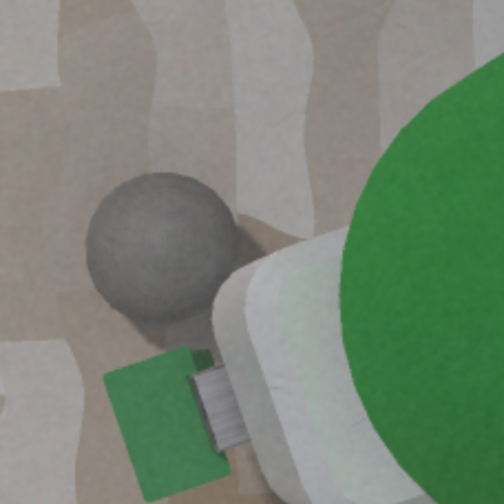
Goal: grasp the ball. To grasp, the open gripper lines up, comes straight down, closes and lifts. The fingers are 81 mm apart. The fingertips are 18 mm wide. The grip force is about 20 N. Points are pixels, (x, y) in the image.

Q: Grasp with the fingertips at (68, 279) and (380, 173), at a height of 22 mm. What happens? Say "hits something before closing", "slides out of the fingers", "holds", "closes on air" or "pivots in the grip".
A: holds
